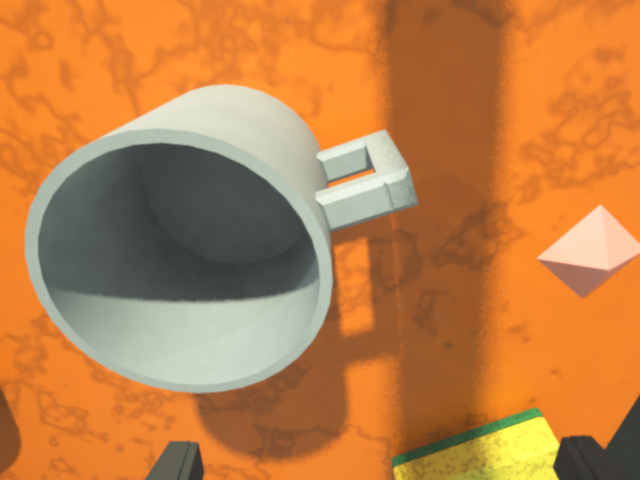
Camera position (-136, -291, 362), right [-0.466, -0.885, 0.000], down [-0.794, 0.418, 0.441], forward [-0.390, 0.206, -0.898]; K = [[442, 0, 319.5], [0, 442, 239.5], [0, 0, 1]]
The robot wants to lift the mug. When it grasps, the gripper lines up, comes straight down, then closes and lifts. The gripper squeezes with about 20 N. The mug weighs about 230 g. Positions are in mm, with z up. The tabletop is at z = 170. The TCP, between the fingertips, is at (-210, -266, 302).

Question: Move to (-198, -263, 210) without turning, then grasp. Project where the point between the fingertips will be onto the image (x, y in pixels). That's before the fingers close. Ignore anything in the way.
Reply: (330, 222)

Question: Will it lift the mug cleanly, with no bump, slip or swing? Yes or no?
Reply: Yes
